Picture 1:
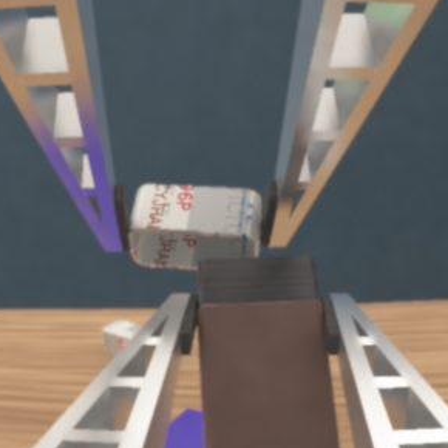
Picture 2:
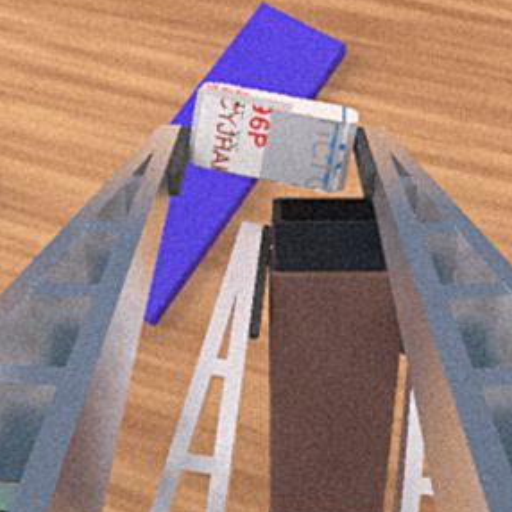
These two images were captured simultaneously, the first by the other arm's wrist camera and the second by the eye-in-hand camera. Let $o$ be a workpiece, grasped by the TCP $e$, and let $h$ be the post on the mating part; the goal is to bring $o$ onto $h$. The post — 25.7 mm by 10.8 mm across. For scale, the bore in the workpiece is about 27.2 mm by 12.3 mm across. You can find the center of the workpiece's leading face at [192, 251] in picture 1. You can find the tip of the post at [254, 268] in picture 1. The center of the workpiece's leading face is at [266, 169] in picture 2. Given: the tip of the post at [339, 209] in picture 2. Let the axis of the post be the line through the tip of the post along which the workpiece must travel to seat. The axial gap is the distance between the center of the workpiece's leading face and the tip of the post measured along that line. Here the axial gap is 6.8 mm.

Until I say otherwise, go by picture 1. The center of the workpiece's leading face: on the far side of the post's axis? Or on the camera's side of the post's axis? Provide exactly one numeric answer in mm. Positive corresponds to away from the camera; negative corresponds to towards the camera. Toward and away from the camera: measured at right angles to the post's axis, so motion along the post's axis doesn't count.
3
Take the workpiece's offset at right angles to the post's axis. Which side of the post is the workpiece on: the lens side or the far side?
the far side
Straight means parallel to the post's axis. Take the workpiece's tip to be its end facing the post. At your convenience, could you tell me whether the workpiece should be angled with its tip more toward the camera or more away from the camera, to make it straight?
Away
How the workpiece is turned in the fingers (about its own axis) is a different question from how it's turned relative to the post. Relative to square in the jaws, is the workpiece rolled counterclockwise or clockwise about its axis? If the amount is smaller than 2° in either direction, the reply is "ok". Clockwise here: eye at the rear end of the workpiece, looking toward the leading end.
Clockwise
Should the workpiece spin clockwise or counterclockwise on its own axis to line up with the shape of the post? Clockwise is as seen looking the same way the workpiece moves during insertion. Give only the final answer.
Counterclockwise
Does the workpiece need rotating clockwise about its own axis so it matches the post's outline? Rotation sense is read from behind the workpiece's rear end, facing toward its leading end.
No
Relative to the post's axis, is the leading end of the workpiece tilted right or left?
Left
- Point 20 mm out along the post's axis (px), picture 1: [248, 193]
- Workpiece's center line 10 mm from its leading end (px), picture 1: [198, 218]
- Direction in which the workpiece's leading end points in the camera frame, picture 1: [-0.08, 0.78, -0.62]
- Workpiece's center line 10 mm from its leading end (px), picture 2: [276, 119]
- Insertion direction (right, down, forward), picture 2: [-0.01, 0.96, 0.28]
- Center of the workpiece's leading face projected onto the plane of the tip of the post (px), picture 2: [266, 201]
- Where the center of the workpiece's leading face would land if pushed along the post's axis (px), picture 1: [193, 277]
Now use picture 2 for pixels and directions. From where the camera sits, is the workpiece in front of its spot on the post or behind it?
behind
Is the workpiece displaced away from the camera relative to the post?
Yes
